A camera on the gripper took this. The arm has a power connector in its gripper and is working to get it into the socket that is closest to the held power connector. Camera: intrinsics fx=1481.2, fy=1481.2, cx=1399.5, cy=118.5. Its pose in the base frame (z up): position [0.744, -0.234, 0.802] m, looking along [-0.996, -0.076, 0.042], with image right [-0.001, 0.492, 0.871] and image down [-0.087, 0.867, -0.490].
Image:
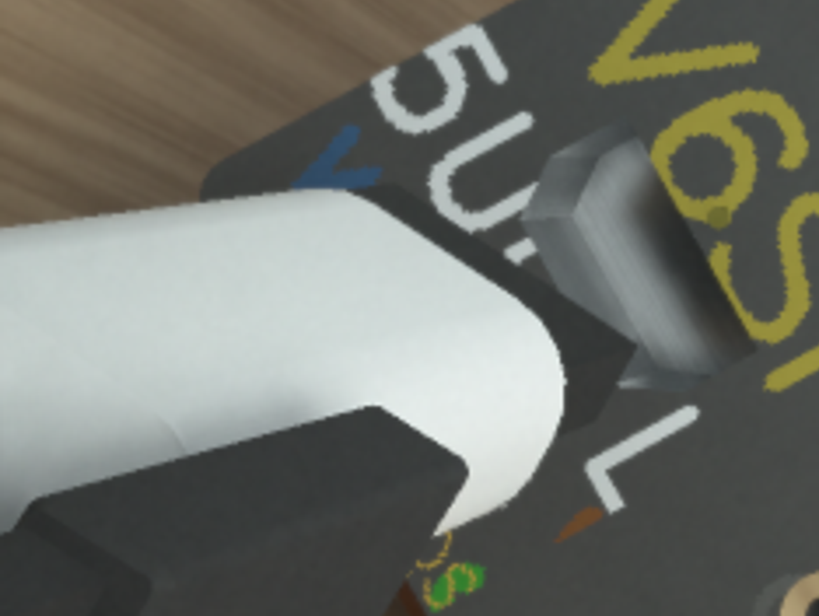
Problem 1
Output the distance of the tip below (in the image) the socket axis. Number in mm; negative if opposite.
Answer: 2.5
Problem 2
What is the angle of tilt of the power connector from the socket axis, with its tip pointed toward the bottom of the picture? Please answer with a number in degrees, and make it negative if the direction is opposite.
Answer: -3
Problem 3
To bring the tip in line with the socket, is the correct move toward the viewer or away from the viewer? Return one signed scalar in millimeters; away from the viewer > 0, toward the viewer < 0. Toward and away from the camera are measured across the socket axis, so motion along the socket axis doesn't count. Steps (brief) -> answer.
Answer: Tip at [483, 326], socket at [629, 267]
Gap along the axis ≈ 14.2 mm
Pushed straight in, it lands at [575, 307]
Its miss has a component of 59.8 px away from the viewer
Scale that way ≈ 11.52 px/mm
Offset = 59.8 / 11.52 = 5.2 mm
Final answer: -5.2
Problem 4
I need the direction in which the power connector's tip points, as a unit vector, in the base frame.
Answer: [-0.98, -0.08, 0.16]
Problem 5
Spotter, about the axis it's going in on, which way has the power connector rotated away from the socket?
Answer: Counterclockwise
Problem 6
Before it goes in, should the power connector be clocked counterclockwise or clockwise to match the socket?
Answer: clockwise
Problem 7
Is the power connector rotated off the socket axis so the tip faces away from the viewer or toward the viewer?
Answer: toward
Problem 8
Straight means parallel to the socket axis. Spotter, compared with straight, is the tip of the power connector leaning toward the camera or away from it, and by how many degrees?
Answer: Toward the camera, 9°
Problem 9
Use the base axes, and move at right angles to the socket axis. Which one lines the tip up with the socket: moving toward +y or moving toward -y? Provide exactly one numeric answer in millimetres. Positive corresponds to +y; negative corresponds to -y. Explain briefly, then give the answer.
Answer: Move toward the bottom of the picture ≈ -2.5 mm, along [-0.08, 0.95, -0.32]
Move away from the viewer ≈ -5.2 mm, along [0.03, -0.32, -0.95]
y: -2.5 × 0.95 + -5.2 × -0.32 = -0.7 mm
Final answer: -0.7
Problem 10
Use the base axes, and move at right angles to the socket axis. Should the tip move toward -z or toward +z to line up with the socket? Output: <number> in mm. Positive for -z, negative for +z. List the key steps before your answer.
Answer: Move toward the bottom of the picture ≈ -2.5 mm, along [-0.08, 0.95, -0.32]
Move away from the viewer ≈ -5.2 mm, along [0.03, -0.32, -0.95]
z: -2.5 × -0.32 + -5.2 × -0.95 = 5.7 mm
Final answer: -5.7
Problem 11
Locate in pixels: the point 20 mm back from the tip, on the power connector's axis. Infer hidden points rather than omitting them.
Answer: [264, 387]
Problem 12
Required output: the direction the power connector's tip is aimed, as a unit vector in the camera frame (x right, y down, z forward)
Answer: [0.10, -0.06, 0.99]
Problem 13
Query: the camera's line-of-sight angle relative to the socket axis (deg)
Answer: 26
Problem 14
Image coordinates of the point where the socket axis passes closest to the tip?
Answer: [543, 282]
